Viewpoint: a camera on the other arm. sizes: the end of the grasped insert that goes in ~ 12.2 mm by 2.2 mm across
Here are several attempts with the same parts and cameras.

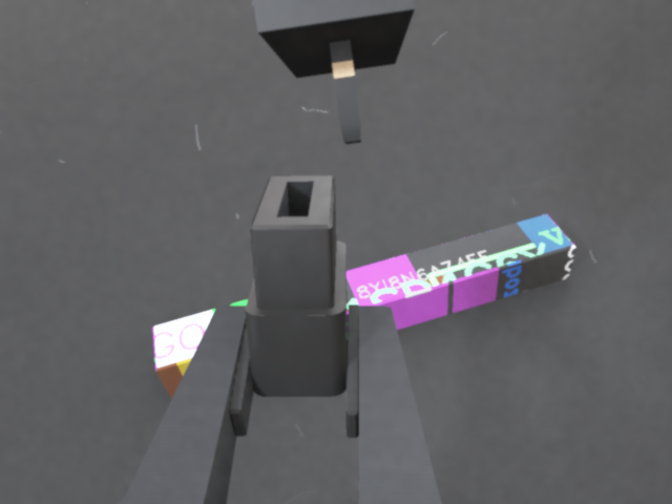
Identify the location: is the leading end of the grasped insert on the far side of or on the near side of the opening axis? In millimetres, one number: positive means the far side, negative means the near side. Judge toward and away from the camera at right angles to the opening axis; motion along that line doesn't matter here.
-6.3

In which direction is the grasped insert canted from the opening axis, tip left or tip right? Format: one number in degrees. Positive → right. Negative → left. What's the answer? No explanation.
6

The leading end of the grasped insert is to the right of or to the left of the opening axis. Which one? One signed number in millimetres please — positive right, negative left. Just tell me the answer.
7.3

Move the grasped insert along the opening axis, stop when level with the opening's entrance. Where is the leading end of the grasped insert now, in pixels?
[353, 213]

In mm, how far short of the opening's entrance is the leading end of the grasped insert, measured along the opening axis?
9.0 mm

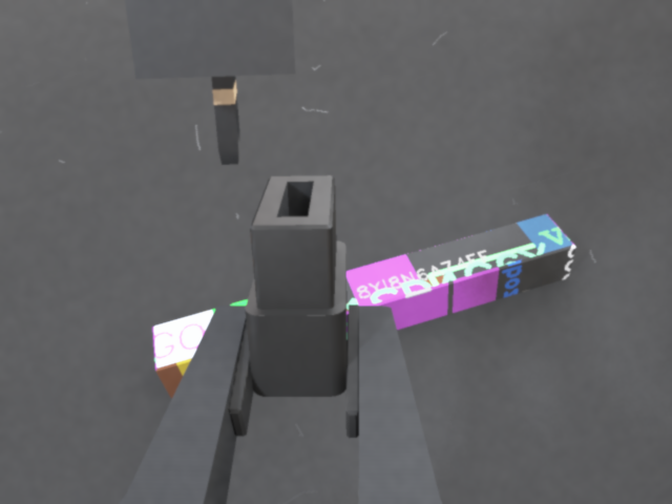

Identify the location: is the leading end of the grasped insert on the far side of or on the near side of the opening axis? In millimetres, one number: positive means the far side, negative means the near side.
-4.1

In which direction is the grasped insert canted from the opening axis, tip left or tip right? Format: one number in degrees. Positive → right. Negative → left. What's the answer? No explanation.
0

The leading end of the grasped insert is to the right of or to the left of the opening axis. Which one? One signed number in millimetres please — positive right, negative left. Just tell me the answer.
-7.8

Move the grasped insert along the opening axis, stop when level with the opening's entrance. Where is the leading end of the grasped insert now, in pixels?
[236, 212]

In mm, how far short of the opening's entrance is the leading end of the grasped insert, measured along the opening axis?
7.4 mm

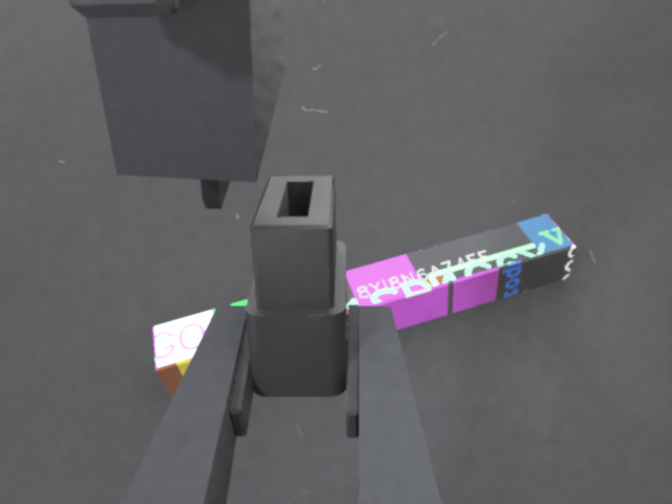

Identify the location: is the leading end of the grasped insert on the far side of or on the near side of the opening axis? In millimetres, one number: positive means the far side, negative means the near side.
1.7

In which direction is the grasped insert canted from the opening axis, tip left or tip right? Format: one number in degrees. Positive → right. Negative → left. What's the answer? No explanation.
-2

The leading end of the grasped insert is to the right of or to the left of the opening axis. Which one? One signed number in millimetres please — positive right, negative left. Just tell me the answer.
-9.9

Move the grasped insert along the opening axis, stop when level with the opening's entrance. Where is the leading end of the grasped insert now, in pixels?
[222, 198]

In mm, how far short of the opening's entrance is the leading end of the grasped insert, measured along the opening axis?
1.5 mm

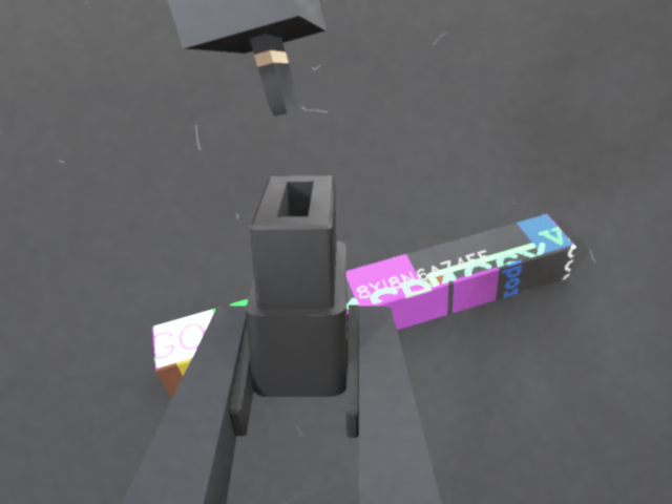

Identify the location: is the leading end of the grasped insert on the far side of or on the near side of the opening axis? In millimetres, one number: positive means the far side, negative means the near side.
11.1

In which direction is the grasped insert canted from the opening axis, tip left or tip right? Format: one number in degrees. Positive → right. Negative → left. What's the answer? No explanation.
12

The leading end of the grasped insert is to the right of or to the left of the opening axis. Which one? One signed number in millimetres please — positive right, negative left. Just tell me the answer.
-0.7

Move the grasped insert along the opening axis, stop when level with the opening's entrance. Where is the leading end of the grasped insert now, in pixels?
[290, 173]

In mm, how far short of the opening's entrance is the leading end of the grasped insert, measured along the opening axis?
9.2 mm
